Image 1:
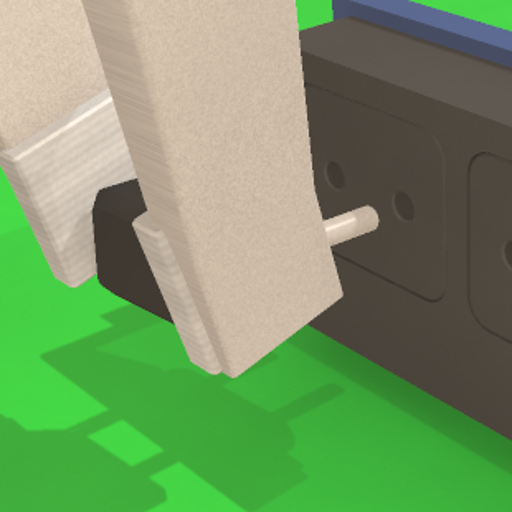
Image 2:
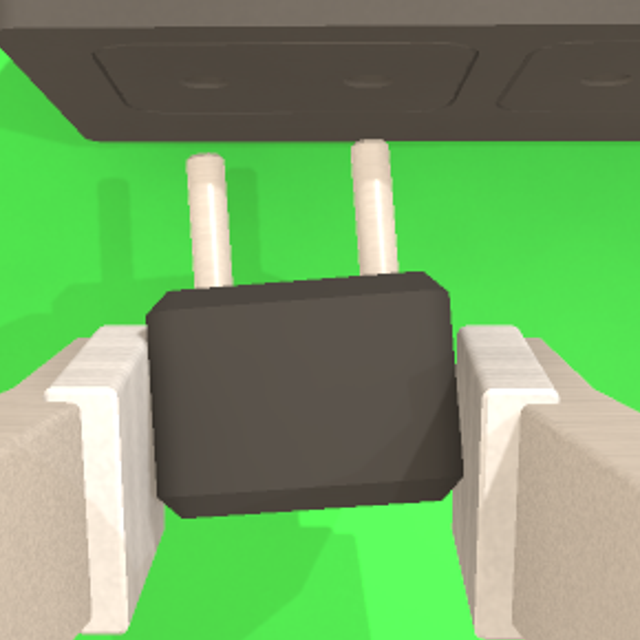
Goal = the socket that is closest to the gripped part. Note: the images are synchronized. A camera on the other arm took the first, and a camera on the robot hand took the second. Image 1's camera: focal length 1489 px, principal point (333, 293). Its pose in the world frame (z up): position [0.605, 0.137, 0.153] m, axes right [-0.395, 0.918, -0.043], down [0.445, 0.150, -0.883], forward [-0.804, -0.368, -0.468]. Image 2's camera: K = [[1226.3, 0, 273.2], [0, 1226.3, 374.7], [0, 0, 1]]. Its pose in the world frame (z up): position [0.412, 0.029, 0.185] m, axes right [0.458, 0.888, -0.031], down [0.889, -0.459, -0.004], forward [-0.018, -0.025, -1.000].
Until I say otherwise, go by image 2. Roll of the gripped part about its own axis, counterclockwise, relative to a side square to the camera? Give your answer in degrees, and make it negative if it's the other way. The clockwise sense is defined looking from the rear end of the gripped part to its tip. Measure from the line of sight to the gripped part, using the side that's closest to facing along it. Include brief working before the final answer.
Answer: Across its tip, its midline runs from (187, 158) to (387, 141)
Square to the camera, that would run from (186, 157) to (387, 141)
So it's rolled about 2° counterclockwise
So: 2

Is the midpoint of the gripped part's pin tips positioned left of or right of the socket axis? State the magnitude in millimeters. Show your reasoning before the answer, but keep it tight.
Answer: Tip at (286, 149), socket at (286, 81)
Gap along the axis ≈ 7.9 mm
Pushed straight in, it lands at (286, 81)
Its miss has a component of 0.2 px right
Scale that way ≈ 8.67 px/mm
Offset = 0.2 / 8.67 = 0.0 mm
So: 0.0 mm

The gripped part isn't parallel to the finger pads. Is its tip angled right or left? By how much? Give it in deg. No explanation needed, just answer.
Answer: left, 4°

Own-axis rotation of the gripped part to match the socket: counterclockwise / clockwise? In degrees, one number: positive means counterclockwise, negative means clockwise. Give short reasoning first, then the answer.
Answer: Across its tip, its midline runs from (187, 158) to (387, 141)
Matched to the socket, that would run from (186, 157) to (387, 141)
So it's rolled about 1° counterclockwise
So: -1

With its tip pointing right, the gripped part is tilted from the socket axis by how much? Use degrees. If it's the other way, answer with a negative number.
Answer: -4

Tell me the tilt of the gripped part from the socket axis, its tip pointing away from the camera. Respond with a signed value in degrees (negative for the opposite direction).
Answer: 4

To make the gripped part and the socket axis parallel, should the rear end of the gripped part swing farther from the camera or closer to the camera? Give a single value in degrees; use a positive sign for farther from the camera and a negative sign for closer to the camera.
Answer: 4

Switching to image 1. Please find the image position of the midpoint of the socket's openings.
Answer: (367, 191)

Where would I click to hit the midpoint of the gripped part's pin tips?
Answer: (333, 203)

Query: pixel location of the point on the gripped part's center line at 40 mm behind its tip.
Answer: (152, 267)

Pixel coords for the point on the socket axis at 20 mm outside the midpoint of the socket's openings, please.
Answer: (279, 224)

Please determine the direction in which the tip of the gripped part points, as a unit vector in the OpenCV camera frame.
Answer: [0.72, -0.29, 0.62]

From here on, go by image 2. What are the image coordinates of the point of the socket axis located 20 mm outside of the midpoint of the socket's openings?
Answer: (286, 255)

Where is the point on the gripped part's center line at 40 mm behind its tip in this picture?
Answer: (312, 497)

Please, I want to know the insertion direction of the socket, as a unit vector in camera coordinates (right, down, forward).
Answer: [0.00, -1.00, 0.00]

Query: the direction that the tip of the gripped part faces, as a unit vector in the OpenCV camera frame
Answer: [-0.07, -0.99, 0.07]

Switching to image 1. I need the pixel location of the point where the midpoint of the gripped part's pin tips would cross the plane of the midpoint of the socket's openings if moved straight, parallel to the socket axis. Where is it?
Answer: (367, 190)

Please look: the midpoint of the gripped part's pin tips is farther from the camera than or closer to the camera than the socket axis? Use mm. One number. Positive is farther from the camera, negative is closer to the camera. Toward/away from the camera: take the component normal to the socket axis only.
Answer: -0.1
